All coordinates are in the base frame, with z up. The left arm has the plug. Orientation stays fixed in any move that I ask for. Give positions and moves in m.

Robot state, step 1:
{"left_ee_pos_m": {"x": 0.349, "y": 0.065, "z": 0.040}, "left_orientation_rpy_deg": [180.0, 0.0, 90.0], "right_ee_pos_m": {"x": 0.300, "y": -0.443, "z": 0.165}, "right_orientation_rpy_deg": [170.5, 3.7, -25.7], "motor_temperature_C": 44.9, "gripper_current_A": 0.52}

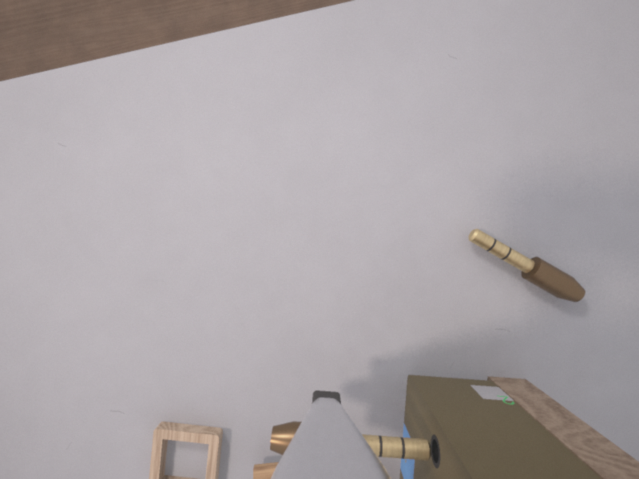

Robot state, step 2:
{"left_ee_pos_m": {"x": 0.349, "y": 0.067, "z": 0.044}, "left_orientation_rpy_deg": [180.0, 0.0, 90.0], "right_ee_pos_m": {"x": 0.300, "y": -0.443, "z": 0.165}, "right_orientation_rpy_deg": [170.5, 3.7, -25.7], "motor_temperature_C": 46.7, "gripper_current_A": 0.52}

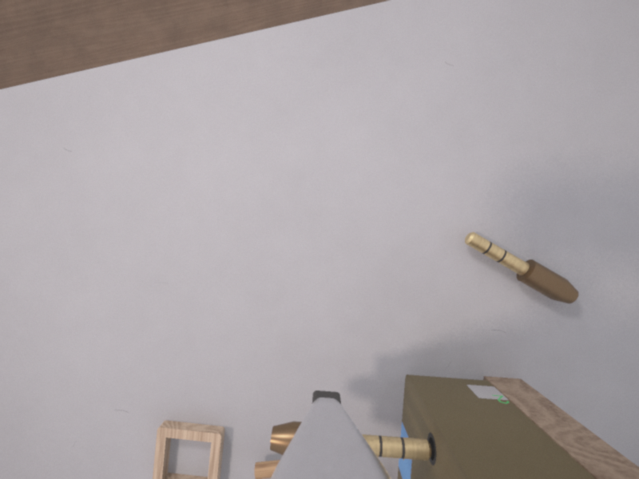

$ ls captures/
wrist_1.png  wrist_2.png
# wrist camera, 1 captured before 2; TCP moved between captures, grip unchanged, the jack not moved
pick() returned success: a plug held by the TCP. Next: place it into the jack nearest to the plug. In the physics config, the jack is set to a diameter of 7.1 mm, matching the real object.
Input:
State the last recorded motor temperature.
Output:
46.7 C
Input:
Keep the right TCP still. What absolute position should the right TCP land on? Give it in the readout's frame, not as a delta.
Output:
{"x": 0.300, "y": -0.443, "z": 0.165}
